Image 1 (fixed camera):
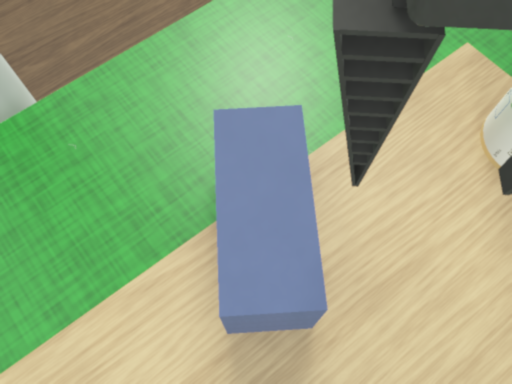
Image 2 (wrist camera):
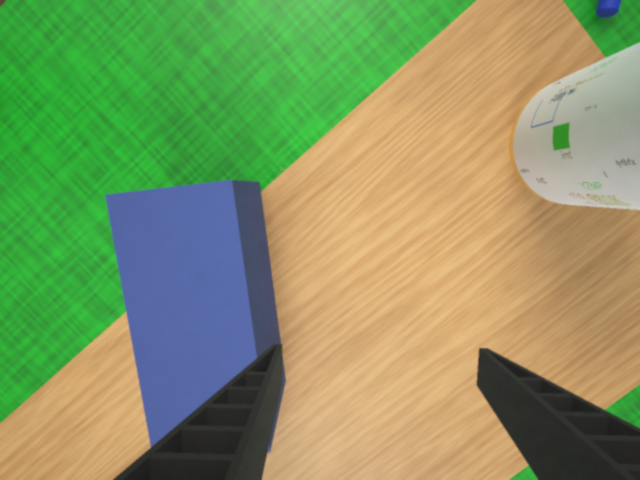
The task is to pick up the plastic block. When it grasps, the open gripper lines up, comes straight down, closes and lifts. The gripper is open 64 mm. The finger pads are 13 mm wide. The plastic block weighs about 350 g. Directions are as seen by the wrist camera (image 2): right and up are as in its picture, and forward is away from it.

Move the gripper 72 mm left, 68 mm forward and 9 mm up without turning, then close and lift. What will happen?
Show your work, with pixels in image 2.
Open fingertips: (150, 303) and (278, 305)
Their height above the table: 30 mm
Way in: clear.
The fingers overlap it by 34 mm from their tips.
Width at the pads: 53 mm
Once gripped, the pads press on it about 5° from head-on.
Weight: about 350 g
Center of mass: (213, 305), 2 mm horizontally from the middle of where it's gripped
The pads can hold that.
Answer: It's held firmly, and lifts cleanly.

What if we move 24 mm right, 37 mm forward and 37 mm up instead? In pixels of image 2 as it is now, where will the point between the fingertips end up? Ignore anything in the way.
(422, 248)

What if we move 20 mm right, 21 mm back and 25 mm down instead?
(463, 477)

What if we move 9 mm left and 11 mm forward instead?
(350, 354)

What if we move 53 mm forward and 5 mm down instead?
(362, 340)
